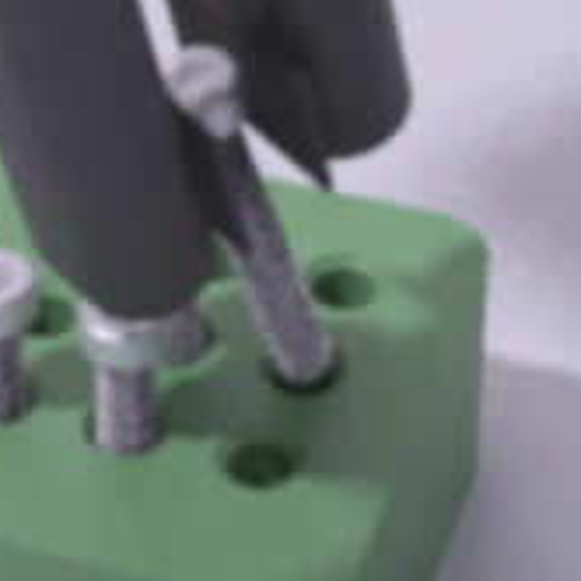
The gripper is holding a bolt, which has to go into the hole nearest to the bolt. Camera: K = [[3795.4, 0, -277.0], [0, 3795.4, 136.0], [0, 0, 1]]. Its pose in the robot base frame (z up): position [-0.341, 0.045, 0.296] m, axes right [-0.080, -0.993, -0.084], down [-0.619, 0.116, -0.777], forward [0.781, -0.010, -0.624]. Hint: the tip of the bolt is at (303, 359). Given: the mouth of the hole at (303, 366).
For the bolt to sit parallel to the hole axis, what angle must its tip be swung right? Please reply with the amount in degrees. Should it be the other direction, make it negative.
-14.4
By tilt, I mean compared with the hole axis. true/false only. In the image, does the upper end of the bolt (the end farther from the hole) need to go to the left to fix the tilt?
false
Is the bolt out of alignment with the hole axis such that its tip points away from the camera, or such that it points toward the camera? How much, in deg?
Away, 10.0°
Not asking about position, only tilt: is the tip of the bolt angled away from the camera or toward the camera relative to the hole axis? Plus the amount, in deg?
Away, 10.0°
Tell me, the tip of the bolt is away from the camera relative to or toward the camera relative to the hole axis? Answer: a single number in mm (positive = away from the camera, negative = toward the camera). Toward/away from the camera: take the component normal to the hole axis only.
0.0
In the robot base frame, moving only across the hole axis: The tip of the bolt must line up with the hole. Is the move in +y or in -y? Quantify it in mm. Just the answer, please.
0.0 mm
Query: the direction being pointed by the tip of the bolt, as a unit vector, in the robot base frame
[0.11, -0.28, -0.95]
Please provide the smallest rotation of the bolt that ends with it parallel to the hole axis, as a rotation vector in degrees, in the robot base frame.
[16, 7, 0]
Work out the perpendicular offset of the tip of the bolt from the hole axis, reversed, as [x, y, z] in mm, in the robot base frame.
[0.0, 0.0, 0.0]
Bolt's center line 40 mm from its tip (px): (201, 107)
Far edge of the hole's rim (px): (303, 344)
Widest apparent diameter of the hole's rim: 68 px
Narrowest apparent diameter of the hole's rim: 45 px
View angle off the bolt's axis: 39.9°
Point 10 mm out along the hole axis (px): (304, 293)
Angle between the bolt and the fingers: 8.5°
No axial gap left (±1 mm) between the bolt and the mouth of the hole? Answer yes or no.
Yes
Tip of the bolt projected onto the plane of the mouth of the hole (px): (303, 366)
